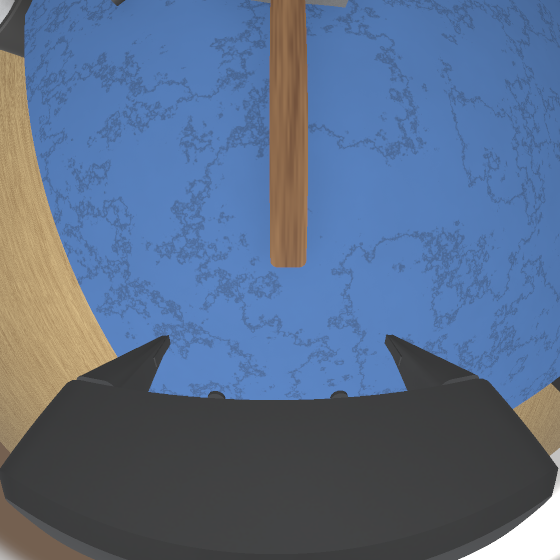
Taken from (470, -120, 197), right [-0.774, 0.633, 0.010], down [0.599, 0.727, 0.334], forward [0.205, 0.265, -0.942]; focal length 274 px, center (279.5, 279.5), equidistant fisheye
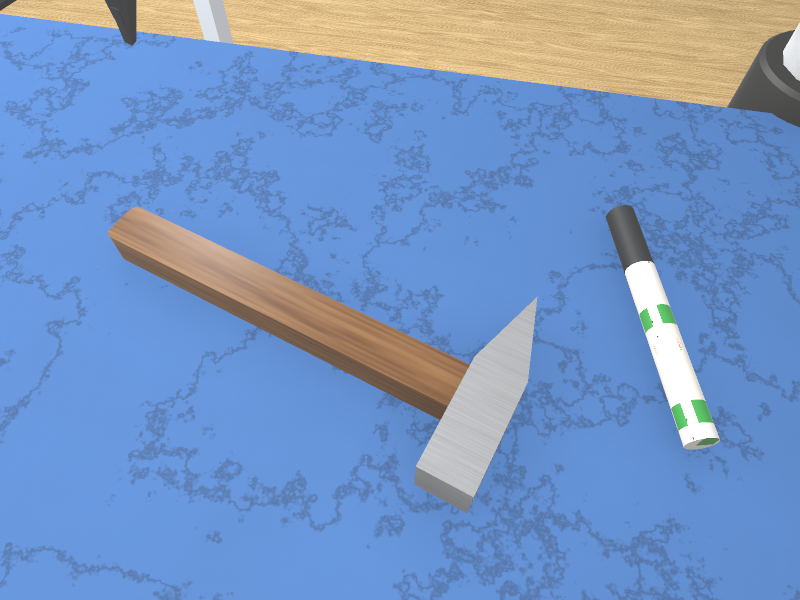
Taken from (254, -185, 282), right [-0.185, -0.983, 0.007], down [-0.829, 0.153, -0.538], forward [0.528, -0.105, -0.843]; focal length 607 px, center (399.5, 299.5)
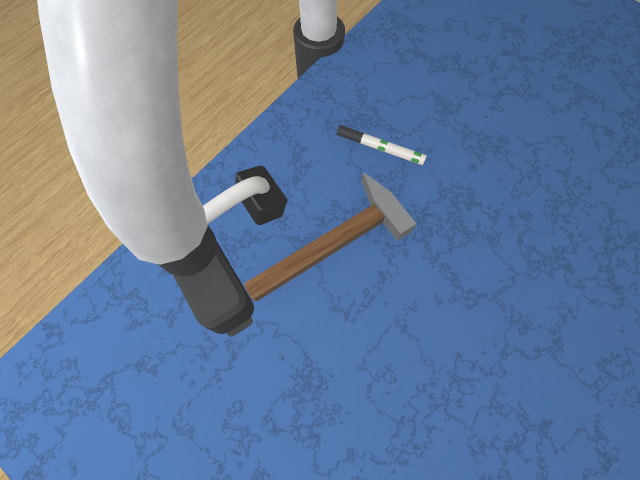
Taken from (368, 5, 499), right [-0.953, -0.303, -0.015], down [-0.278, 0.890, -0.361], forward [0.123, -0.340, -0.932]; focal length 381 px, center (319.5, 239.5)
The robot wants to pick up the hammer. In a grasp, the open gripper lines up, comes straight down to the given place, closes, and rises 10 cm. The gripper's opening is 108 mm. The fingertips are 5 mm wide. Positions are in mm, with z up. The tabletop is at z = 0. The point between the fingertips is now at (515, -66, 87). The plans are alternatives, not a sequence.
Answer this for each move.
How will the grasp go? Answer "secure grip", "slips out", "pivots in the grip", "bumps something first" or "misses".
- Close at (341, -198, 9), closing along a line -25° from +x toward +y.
bumps something first
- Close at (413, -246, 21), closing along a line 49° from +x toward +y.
pivots in the grip
